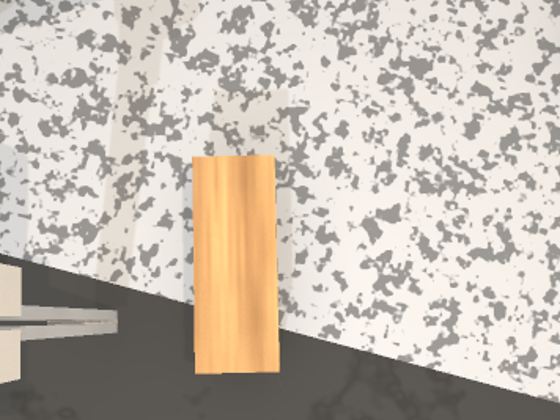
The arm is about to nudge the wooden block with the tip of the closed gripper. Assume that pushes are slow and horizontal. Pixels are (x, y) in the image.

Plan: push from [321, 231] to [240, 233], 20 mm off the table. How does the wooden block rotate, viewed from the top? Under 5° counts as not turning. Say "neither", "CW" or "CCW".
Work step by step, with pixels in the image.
In the image, it goes mostly left.
The center of mass is at [238, 266].
The push's line passes above the center of mass.
Pushing left, above the center of mass, turns it counterclockwise.
Answer: CCW
